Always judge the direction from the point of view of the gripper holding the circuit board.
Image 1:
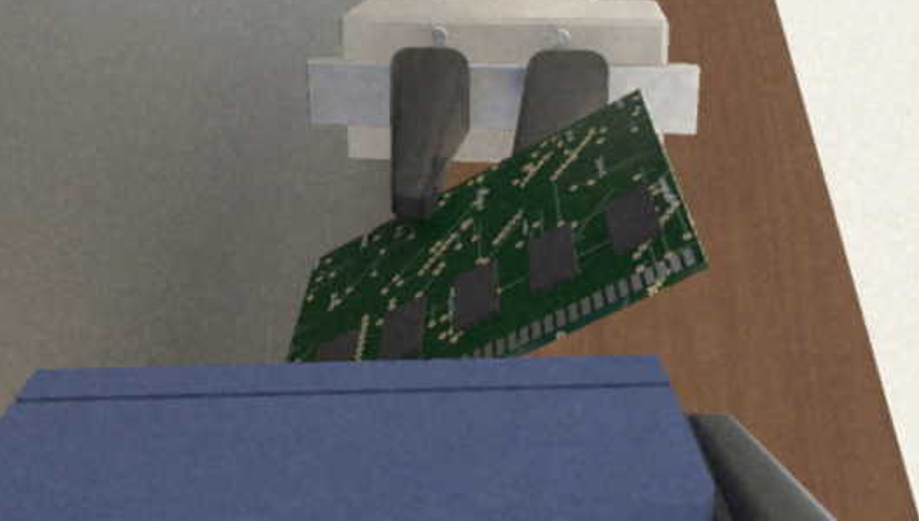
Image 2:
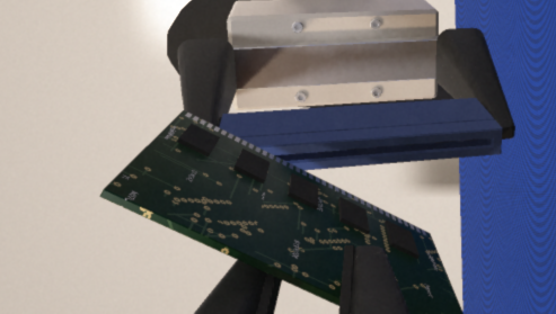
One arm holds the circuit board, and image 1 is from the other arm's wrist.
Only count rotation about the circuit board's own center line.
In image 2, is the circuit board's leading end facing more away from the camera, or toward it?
Away

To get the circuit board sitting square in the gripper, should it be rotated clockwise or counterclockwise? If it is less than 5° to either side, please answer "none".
Counterclockwise
